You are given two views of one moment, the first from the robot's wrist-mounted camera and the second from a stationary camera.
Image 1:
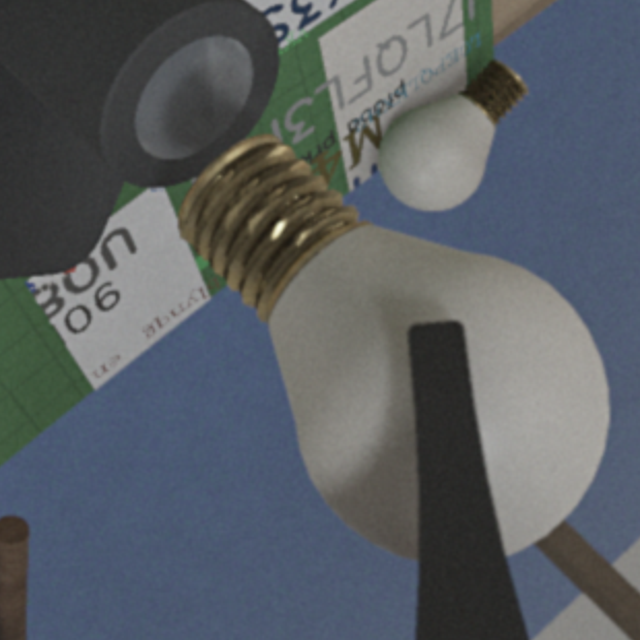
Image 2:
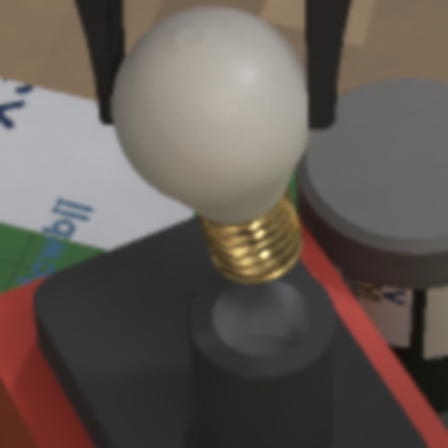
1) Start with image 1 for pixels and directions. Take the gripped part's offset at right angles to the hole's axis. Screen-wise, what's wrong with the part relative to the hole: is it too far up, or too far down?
It's too far down on the screen.
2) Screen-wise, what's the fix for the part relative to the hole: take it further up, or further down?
Take it further up on the screen.
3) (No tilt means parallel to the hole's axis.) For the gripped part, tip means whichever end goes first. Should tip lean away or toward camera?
away
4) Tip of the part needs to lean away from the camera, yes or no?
Yes
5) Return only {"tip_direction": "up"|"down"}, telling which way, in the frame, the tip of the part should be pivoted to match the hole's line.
{"tip_direction": "down"}
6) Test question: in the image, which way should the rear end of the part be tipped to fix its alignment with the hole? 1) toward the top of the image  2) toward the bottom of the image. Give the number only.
1
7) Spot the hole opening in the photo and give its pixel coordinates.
[195, 98]
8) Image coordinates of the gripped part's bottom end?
[228, 185]
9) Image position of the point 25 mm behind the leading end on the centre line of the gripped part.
[373, 329]
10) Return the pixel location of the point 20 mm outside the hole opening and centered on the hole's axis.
[296, 185]
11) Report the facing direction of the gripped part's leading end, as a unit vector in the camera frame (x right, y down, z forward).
[-0.68, -0.71, 0.20]
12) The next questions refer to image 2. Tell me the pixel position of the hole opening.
[261, 316]
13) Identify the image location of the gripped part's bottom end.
[258, 250]
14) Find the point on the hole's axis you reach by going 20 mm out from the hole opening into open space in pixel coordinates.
[260, 247]
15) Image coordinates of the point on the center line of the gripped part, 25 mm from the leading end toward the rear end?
[228, 156]
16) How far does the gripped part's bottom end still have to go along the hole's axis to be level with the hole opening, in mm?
12.7 mm
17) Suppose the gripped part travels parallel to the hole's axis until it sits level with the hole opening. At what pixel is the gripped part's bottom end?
[259, 293]
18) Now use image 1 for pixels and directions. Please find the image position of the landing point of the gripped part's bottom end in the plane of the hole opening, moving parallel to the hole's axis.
[168, 131]
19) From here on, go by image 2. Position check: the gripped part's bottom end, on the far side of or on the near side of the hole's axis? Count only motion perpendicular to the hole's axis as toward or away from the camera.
far side
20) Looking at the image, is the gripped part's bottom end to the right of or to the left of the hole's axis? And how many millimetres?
0.3 mm left
